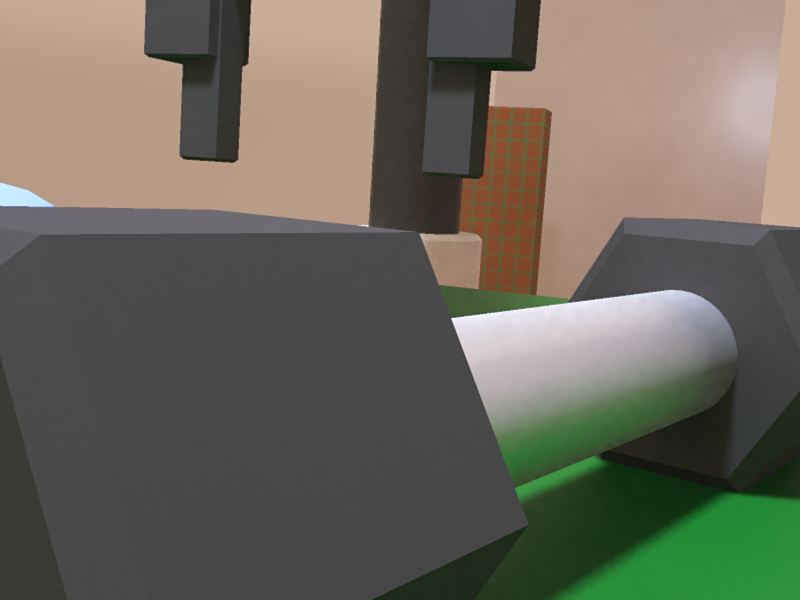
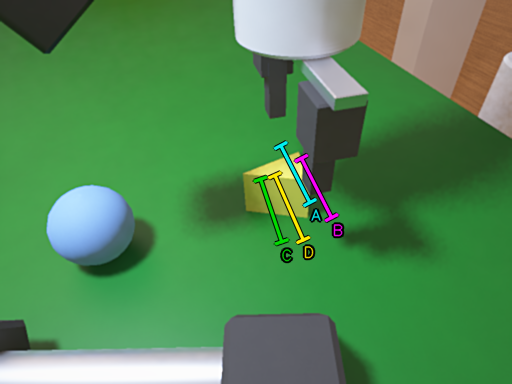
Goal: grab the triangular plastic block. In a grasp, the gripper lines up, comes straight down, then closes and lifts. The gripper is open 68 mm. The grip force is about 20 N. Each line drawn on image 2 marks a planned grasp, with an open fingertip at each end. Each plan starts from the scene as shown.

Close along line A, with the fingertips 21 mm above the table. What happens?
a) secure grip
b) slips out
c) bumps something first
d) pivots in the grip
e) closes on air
a

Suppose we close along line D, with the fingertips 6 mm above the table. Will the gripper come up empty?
No.
